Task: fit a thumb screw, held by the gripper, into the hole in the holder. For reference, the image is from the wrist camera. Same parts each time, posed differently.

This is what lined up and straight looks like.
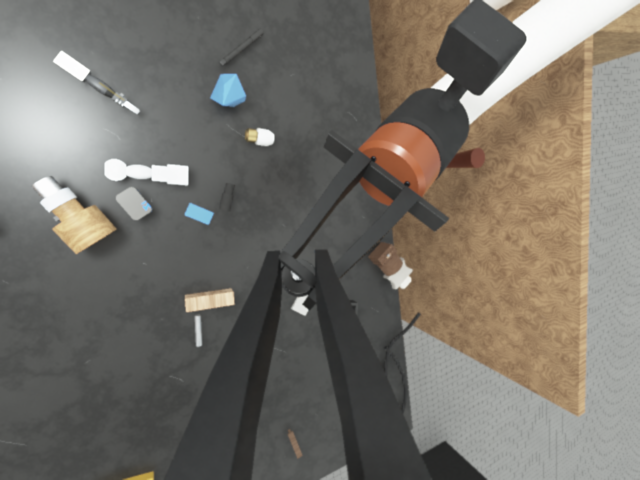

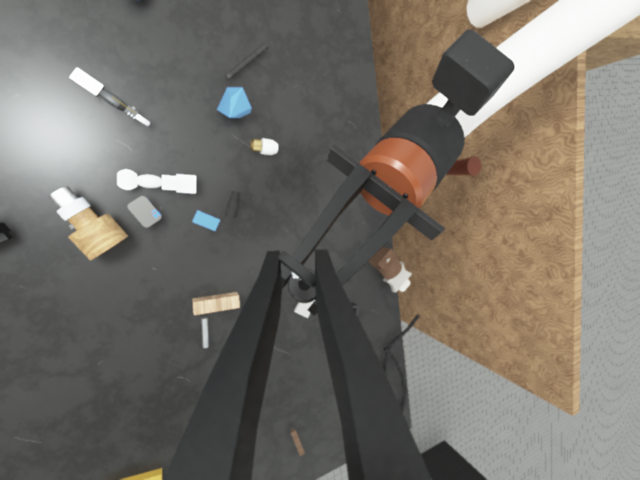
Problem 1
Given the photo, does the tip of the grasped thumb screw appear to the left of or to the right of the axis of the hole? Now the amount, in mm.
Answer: left, 3.8 mm
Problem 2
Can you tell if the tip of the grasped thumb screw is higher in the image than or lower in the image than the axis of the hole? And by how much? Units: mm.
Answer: higher, 3.6 mm
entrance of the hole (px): (304, 284)
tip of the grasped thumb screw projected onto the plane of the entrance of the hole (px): (299, 278)

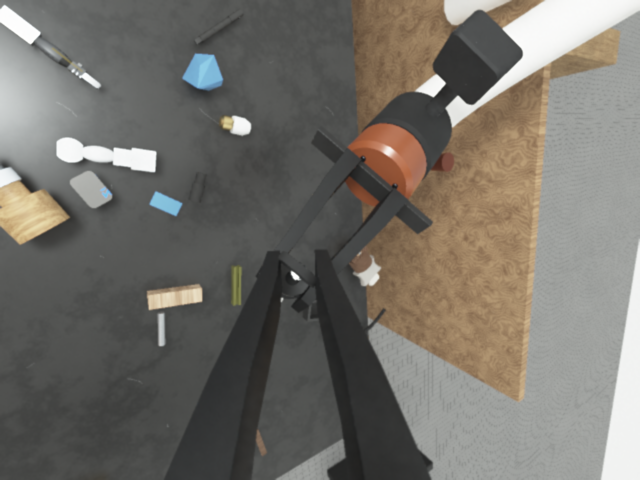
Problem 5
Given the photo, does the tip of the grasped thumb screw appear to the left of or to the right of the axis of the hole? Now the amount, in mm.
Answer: right, 3.0 mm
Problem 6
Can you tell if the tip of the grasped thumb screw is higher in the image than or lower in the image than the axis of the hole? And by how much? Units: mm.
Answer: higher, 2.3 mm
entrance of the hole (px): (292, 278)
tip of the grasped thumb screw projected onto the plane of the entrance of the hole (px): (297, 274)

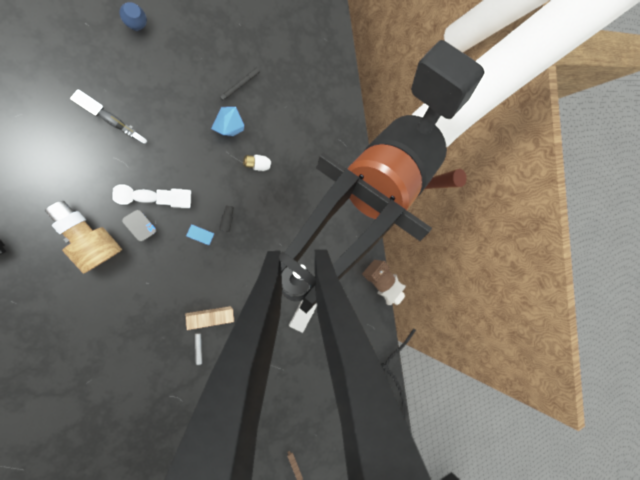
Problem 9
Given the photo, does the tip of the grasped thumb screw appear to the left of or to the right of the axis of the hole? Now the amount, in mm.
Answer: right, 4.0 mm
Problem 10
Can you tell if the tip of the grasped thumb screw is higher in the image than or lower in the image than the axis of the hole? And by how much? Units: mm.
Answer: lower, 2.6 mm
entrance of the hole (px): (295, 279)
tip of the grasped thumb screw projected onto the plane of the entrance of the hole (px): (301, 283)

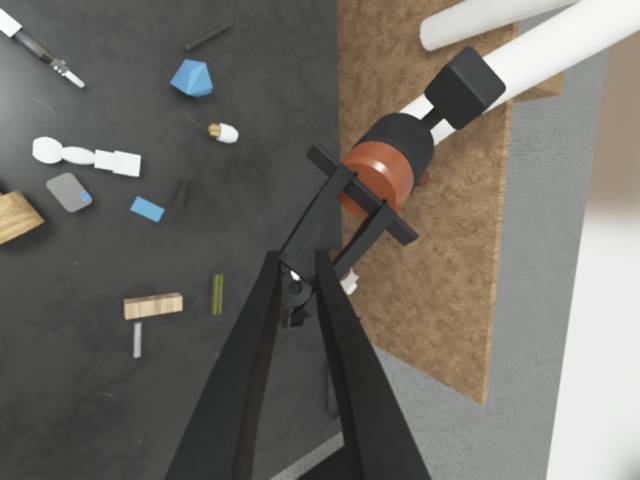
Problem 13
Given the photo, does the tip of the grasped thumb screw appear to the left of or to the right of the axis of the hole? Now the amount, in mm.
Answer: left, 0.7 mm
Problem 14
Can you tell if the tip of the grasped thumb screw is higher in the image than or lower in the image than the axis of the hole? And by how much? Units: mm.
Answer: higher, 7.7 mm
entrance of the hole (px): (295, 288)
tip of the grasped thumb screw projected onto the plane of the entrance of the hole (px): (294, 275)

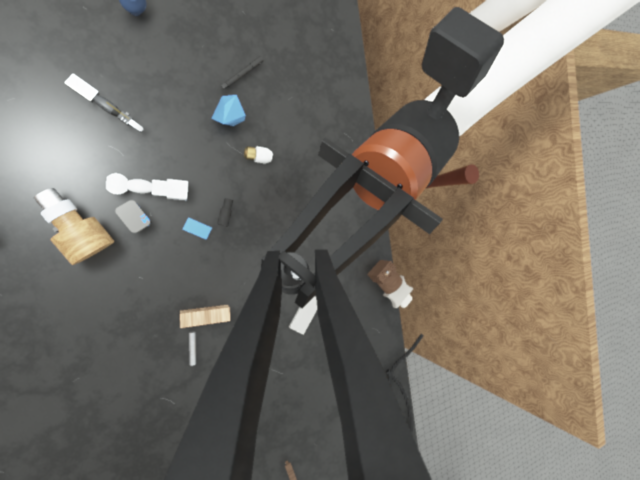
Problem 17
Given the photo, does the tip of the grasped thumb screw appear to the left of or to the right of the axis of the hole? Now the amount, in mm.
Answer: right, 5.3 mm
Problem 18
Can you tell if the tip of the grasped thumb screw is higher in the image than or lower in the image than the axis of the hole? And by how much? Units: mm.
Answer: lower, 4.7 mm
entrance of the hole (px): (290, 268)
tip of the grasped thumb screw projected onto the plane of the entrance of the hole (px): (298, 276)
